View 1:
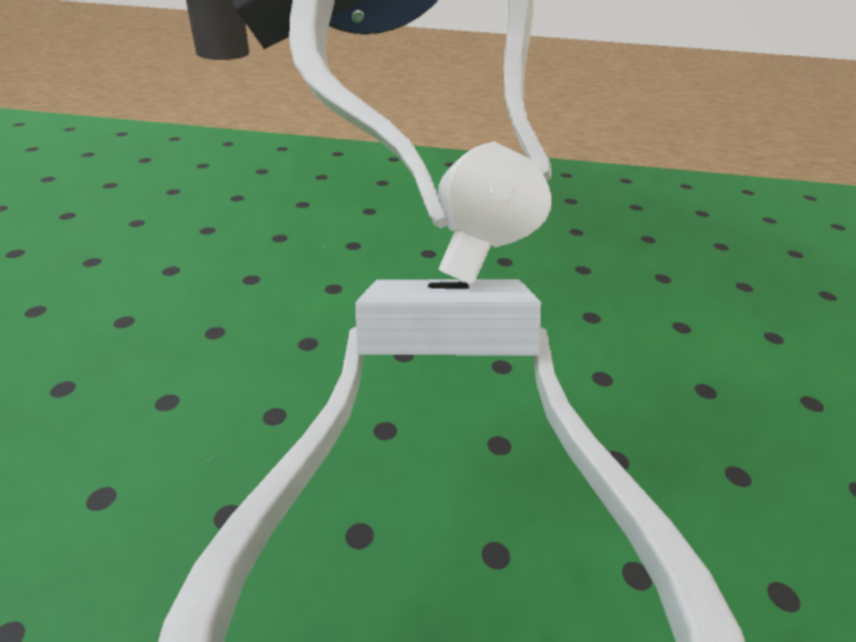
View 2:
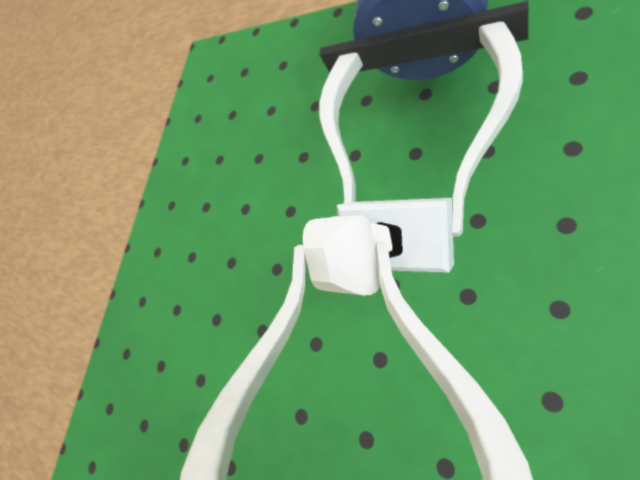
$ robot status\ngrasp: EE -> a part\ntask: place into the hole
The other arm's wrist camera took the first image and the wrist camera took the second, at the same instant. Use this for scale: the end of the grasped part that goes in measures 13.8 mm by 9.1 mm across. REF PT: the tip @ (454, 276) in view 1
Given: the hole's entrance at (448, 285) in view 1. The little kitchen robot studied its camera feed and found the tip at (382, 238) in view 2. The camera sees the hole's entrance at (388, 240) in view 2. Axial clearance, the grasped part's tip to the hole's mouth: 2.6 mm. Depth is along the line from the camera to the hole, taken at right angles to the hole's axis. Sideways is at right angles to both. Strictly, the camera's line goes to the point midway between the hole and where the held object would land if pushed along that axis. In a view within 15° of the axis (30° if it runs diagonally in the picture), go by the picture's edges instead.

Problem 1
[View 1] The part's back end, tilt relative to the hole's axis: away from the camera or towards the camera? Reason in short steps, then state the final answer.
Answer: If it were straight, the part would be seen about 82° from end-on
It's seen about 89° from end-on
Its back end leans 89 - 82 = 7° away from the camera, so its tip points towards the camera
So: away

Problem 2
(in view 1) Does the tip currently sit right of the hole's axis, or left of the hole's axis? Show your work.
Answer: Tip at (454, 276), hole at (448, 285)
Gap along the axis ≈ 2.6 mm
Pushed straight in, it lands at (454, 285)
Its miss has a component of 6.7 px right
Scale that way ≈ 3.54 px/mm
Offset = 6.7 / 3.54 = 1.9 mm
So: right

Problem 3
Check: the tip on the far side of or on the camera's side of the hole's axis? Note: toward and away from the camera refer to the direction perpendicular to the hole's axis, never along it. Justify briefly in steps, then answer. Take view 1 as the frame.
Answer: View 1: tip at (454, 276), hole at (448, 285)
View 2: tip at (382, 238), hole at (388, 240)
Let g be the gap along the axis, d the offset away from view 1's camera, and s the offset to the right in view 1
s ≈ 1.9 mm
In view 1 it looks 2.4 mm out along the axis: 0.99 g + 0.15 d = 2.4
In view 2 it looks -2.2 mm across the axis (down is positive): 0.85 d - 0.52 s = -2.2
Solving: g = 2.6 mm, d = -1.4 mm
So: camera's side

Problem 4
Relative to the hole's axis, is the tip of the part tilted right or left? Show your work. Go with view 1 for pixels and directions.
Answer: Tip at (454, 276)
30 mm back along its center line: (498, 177)
If it were straight, that would be at (455, 166)
The difference has a component of 44.6 px right
At about 3.68 px/mm, that's 44.6 / 3.68 = 12.1 mm
Its back end leans asin(12.1 / 30) = 24° that way, so its tip points left
So: left

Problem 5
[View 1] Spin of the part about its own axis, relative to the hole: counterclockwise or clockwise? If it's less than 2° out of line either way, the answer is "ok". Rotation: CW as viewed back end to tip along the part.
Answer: counterclockwise
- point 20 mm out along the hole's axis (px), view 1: (448, 213)
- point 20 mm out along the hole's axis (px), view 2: (373, 250)
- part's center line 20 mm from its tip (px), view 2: (348, 252)
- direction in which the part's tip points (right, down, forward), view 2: [0.75, -0.25, 0.62]
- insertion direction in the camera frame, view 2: [0.43, -0.16, 0.89]
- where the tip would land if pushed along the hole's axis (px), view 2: (384, 237)

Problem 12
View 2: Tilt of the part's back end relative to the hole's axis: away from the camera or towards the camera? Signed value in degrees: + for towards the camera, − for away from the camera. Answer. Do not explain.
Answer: -24
